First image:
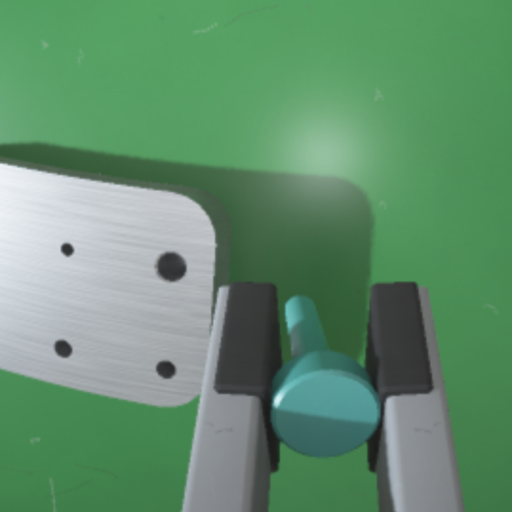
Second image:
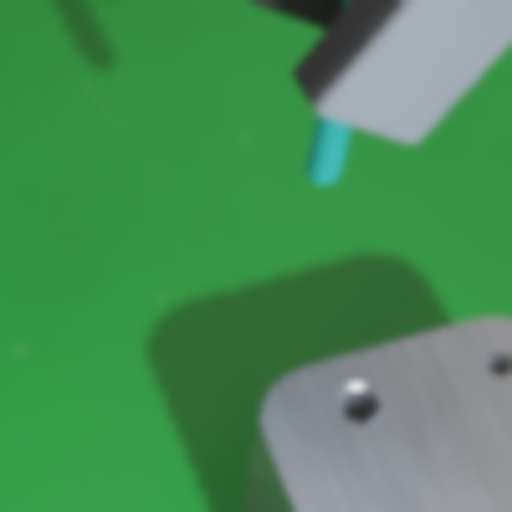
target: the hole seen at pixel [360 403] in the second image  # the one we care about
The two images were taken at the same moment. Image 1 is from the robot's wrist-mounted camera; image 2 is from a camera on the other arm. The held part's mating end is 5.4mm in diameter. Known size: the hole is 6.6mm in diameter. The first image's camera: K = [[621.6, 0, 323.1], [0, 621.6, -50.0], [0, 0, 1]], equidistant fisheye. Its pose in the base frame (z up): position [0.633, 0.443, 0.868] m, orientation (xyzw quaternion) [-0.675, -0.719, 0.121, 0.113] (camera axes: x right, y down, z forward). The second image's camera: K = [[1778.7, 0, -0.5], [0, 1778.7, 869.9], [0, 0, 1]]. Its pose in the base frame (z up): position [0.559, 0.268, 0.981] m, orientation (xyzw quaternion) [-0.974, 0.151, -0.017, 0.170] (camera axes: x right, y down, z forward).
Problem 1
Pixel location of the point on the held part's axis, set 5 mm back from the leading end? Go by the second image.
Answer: (327, 148)
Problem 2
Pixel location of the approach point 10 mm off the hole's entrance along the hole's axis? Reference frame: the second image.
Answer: (371, 366)
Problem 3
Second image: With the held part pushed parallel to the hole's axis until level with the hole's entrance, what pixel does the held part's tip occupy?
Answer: (302, 264)
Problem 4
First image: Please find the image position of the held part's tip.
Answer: (299, 307)
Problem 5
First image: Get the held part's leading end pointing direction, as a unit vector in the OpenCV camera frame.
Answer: [-0.11, 0.23, 0.97]
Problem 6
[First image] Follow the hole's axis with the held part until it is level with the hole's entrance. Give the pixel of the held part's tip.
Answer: (303, 284)
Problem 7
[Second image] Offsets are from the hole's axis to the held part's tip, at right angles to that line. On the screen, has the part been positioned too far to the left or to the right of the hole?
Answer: It has been positioned too far to the left.
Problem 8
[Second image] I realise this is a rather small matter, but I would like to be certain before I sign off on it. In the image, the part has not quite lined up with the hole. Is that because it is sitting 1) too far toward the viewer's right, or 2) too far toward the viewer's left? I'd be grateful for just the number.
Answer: 2
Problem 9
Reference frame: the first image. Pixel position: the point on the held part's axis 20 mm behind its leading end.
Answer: (310, 350)
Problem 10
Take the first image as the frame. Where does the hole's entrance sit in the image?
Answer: (171, 267)
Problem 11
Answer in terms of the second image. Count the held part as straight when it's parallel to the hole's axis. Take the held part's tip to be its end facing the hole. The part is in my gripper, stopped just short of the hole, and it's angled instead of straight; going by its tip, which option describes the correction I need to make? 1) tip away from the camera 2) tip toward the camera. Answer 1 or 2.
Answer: 1
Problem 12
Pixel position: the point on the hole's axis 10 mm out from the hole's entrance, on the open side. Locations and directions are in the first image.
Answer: (159, 275)
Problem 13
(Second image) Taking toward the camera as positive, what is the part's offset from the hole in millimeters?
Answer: -24.4 mm
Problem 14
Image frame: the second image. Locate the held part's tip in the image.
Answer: (321, 174)
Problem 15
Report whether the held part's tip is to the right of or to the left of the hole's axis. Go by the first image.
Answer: right
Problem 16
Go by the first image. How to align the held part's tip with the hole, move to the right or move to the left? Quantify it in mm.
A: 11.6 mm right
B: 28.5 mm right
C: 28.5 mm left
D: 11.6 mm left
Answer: C
